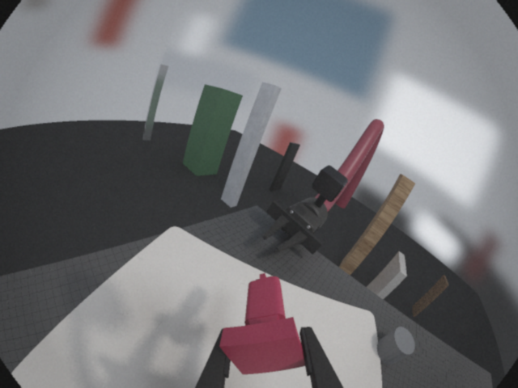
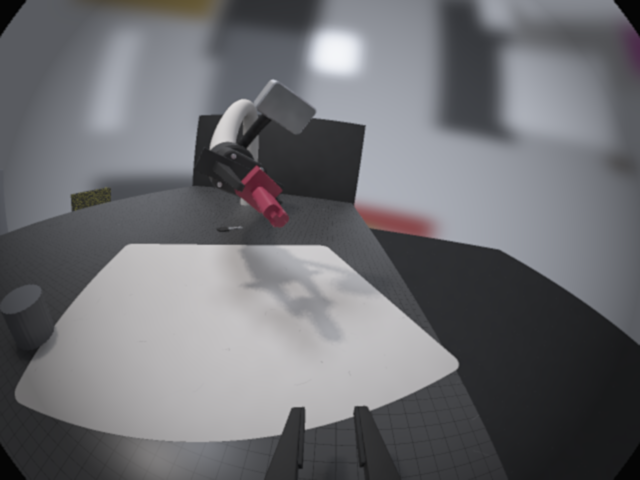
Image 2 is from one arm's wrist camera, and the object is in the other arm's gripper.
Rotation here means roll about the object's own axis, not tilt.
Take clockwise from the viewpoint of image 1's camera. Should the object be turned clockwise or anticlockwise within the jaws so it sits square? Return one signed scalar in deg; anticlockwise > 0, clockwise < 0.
-15.7
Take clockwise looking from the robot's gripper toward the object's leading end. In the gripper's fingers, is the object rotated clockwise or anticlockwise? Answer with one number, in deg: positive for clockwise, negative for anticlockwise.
-15.7
